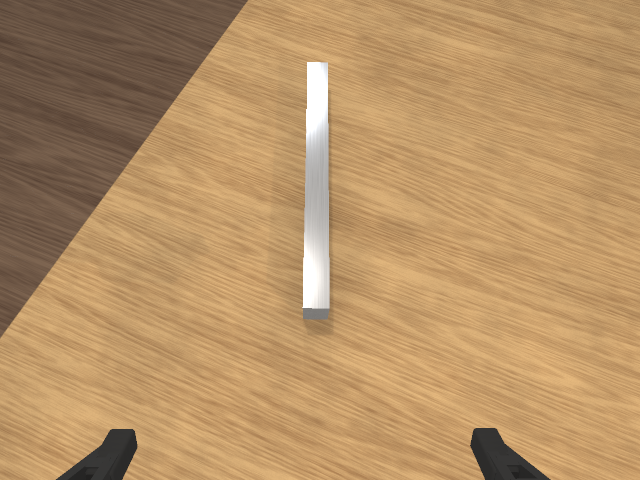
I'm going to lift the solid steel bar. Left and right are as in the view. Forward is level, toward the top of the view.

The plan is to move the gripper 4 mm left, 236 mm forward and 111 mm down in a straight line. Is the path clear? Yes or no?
Yes
